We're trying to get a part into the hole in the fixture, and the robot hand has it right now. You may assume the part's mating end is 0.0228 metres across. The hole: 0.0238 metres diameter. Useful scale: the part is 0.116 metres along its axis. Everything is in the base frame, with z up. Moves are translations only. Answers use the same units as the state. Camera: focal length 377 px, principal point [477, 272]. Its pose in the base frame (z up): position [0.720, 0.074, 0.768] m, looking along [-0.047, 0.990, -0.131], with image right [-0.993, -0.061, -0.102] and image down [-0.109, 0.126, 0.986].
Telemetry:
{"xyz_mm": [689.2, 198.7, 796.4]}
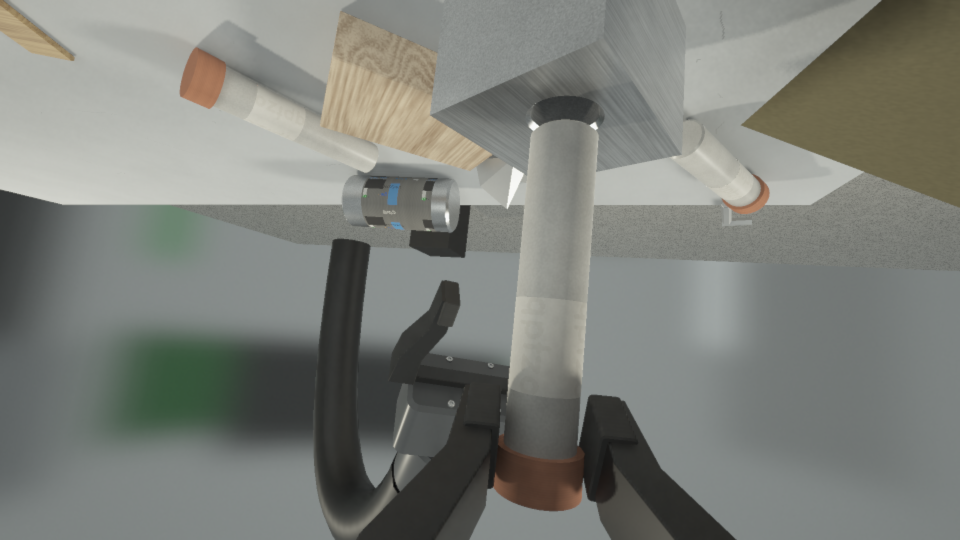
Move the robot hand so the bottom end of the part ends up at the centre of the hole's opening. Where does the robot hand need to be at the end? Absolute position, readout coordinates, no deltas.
[689.4, 199.6, 789.9]
